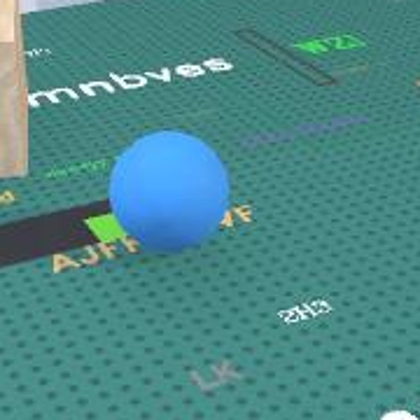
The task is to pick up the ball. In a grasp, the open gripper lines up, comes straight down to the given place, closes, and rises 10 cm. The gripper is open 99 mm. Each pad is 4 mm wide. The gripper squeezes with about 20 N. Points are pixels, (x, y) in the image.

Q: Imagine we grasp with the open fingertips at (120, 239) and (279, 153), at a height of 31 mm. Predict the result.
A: It slips out as the fingers close.
